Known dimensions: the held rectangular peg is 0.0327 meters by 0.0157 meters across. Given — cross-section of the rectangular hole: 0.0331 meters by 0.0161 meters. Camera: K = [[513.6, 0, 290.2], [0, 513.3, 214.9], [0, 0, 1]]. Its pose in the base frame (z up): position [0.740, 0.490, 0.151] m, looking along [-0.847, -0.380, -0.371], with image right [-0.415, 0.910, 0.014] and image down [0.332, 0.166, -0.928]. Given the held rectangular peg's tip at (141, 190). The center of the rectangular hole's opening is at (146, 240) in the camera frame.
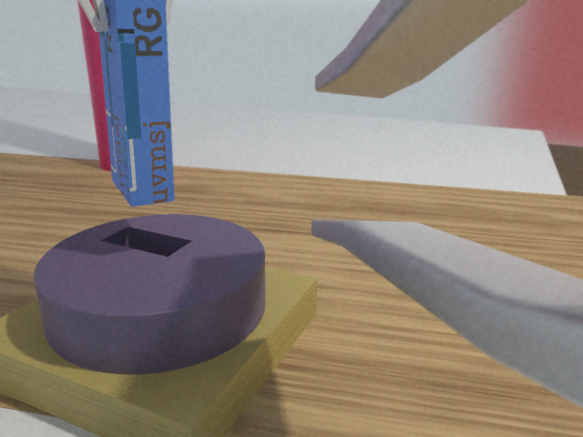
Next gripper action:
Twist the held rectangular peg 36° anticlockwise, as seen from its top. Then slide it straight in.
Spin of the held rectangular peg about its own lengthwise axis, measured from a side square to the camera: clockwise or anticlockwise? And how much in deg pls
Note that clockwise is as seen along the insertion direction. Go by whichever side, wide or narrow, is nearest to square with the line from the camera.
Anticlockwise, 13°
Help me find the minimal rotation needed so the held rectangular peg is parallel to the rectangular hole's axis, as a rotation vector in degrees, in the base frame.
[1, 1, 0]
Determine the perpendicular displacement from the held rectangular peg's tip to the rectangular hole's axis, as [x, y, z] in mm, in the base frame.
[0.2, -0.1, 0.0]
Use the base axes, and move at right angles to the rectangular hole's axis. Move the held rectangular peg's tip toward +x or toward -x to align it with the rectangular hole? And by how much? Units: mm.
0 mm
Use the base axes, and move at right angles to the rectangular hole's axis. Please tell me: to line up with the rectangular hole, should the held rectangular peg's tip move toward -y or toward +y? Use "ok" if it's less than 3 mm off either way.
ok
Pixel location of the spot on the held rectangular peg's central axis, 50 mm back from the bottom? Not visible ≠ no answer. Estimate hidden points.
(132, 56)
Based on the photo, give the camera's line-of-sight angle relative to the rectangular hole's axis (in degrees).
66°
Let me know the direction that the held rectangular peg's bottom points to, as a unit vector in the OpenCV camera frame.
[-0.04, 0.93, 0.36]
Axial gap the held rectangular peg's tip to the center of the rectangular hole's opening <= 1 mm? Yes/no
No
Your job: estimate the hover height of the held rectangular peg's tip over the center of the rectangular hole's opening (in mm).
21 mm
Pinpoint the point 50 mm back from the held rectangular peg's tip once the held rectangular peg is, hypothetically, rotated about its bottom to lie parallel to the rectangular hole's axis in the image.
(128, 56)
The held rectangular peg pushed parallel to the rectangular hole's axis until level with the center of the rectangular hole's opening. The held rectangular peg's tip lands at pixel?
(146, 240)
